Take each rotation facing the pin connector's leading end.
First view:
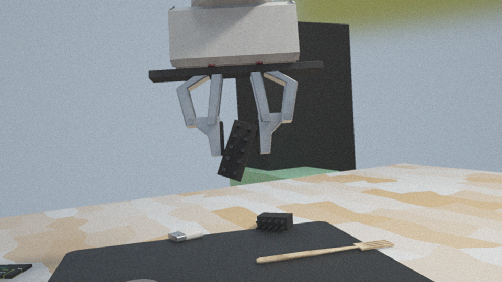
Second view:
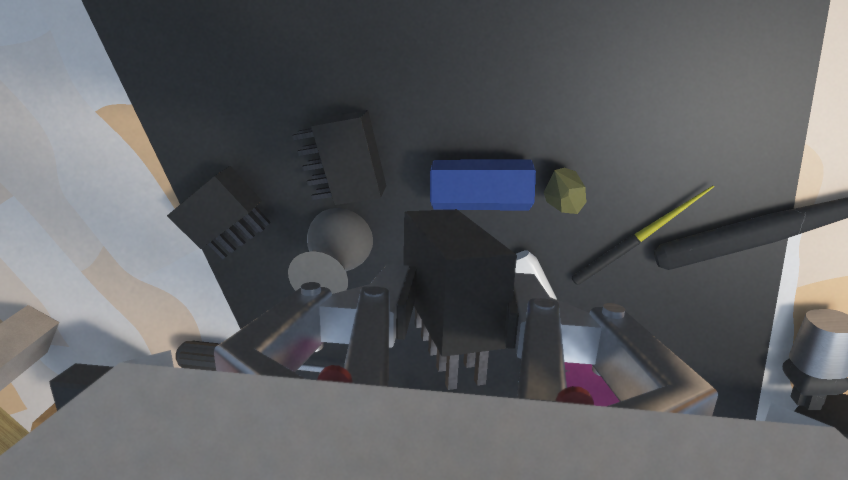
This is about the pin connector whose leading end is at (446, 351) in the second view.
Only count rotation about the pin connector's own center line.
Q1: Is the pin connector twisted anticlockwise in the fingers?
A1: No

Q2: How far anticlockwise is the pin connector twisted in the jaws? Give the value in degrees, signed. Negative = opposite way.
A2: -21.1
